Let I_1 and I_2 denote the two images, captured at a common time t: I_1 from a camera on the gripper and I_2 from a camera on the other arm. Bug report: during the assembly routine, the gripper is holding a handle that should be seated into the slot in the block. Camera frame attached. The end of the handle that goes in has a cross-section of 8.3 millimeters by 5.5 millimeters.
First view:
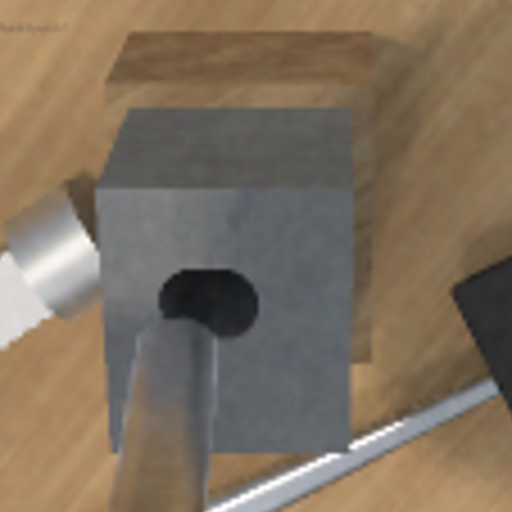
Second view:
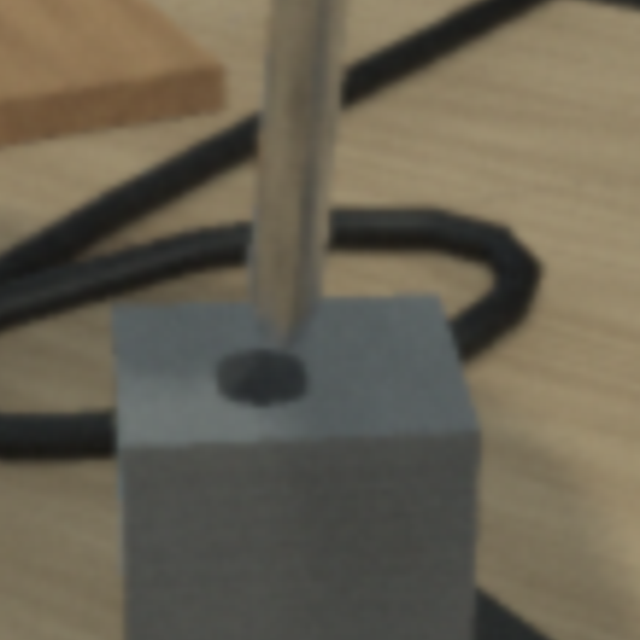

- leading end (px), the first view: [178, 333]
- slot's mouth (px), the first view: [208, 304]
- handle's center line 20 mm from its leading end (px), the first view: [168, 420]
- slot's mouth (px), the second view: [261, 377]
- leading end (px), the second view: [281, 335]
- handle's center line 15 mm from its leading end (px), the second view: [296, 156]
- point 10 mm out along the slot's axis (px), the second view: [260, 264]
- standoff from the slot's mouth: 0.50 cm
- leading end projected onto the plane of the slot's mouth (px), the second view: [281, 392]
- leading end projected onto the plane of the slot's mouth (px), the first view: [182, 317]

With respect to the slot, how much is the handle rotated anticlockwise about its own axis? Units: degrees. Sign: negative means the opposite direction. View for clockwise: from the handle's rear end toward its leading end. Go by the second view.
+2

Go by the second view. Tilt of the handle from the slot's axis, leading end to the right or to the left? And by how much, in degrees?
5° left

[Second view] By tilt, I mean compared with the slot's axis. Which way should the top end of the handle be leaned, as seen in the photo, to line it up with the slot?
Left

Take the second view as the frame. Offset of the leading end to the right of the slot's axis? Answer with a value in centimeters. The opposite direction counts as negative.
+0.16

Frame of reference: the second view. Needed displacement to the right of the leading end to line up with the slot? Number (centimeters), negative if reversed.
-0.16

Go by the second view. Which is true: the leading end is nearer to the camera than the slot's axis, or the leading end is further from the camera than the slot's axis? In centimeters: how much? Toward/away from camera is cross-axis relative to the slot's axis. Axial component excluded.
0.26 cm nearer

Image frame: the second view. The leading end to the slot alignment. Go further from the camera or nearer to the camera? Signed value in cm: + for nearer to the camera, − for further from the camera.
-0.26

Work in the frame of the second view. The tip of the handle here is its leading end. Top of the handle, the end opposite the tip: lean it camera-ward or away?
Camera-ward

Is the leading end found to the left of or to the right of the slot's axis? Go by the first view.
left

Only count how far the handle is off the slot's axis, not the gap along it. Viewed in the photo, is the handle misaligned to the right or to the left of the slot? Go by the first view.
Left
